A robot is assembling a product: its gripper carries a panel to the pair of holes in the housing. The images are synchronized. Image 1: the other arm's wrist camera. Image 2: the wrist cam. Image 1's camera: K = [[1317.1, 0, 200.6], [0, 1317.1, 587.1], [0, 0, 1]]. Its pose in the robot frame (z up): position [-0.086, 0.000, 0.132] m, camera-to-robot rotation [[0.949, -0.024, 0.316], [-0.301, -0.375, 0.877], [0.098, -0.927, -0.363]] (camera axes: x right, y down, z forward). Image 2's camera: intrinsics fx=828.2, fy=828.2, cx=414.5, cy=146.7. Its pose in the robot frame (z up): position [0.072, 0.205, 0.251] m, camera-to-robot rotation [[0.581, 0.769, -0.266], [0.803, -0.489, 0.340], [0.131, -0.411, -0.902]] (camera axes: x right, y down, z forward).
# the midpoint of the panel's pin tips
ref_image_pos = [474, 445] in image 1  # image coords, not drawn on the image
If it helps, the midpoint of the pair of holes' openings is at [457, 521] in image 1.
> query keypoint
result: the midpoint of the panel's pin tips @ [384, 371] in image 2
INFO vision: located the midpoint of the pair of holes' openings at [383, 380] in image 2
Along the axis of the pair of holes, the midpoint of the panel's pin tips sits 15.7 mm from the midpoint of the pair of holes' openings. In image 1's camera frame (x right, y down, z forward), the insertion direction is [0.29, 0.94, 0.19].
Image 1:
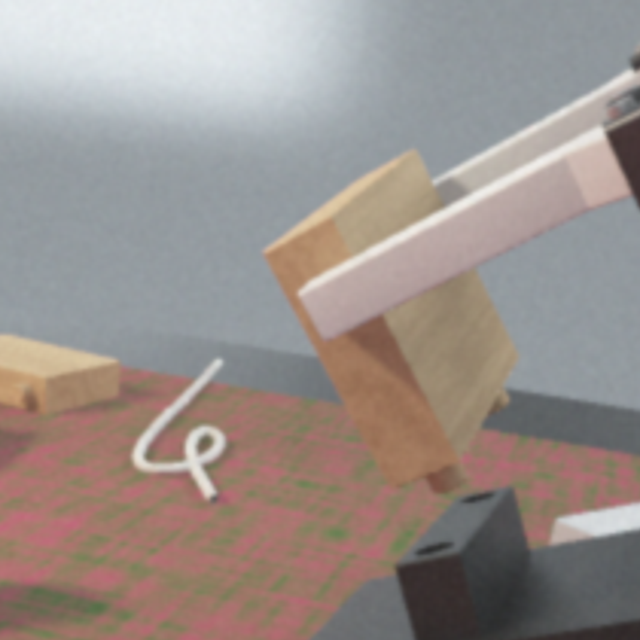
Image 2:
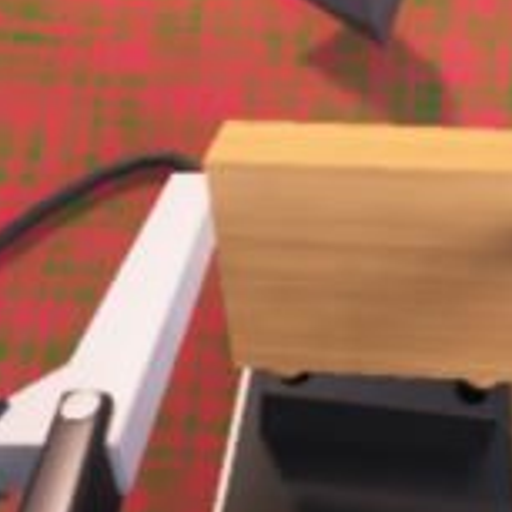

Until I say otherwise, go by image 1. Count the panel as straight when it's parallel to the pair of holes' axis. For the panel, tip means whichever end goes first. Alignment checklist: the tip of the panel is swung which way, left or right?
right

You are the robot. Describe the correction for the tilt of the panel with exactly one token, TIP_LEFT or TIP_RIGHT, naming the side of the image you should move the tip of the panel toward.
TIP_LEFT

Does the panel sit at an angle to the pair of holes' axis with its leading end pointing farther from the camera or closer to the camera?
Farther

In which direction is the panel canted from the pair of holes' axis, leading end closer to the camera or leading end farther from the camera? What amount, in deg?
Farther, 6 deg

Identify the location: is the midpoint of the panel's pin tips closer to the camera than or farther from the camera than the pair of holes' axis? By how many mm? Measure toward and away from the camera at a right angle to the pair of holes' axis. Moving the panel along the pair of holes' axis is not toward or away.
Closer, 4 mm

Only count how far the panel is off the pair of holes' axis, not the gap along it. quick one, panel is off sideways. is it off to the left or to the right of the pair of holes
to the right

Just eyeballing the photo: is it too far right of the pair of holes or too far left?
It's too far right.

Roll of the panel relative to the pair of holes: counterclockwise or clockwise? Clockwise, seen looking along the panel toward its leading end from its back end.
Clockwise

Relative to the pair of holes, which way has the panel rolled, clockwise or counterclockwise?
Clockwise

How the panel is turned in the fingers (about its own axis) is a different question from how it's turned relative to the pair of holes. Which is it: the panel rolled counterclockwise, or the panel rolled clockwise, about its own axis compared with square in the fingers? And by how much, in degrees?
Clockwise, 4 deg

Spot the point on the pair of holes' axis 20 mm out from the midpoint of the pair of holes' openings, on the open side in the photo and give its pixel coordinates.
[434, 432]

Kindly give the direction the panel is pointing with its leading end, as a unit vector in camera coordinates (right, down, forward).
[0.50, 0.83, 0.24]

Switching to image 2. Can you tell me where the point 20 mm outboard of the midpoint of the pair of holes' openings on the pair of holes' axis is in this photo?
[395, 330]

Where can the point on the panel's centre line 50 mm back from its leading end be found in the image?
[379, 181]

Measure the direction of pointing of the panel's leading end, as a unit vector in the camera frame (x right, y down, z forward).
[0.00, 0.86, 0.51]

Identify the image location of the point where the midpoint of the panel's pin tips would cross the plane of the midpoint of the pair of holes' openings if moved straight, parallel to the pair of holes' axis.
[375, 409]

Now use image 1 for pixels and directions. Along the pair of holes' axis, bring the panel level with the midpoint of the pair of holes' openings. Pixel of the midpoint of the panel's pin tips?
[492, 515]
